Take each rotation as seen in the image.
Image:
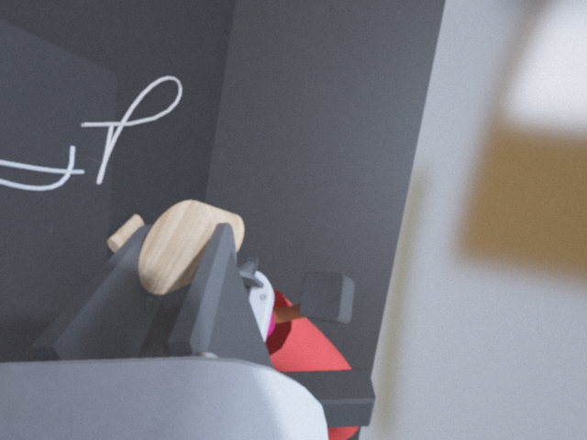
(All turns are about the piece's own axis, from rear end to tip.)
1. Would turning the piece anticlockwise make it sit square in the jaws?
Yes
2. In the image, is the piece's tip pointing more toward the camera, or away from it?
Away
